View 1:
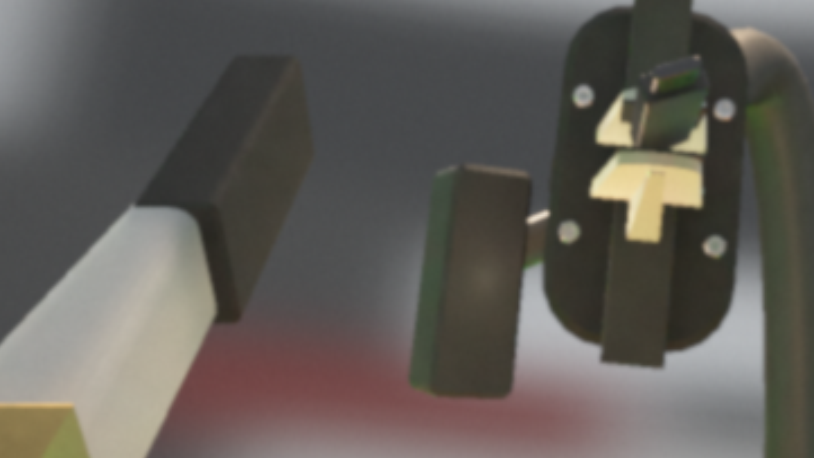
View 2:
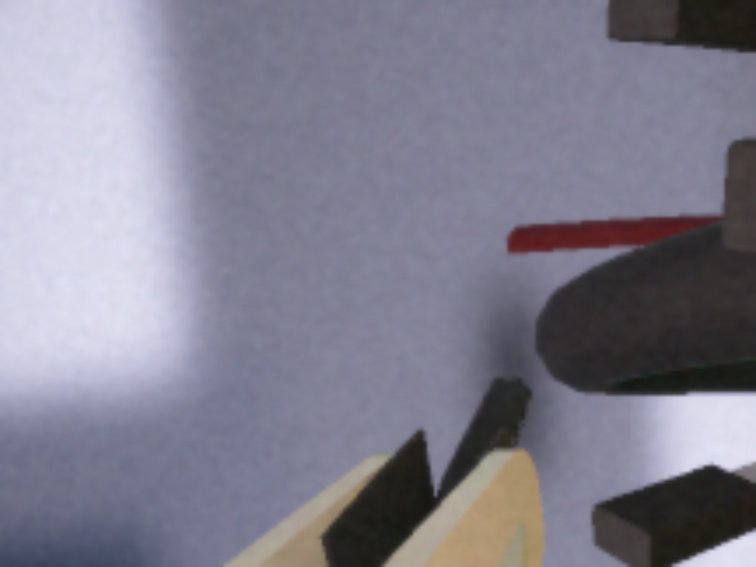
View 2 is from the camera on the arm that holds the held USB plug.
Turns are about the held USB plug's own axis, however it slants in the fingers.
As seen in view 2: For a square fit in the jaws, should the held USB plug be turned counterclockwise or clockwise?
counterclockwise
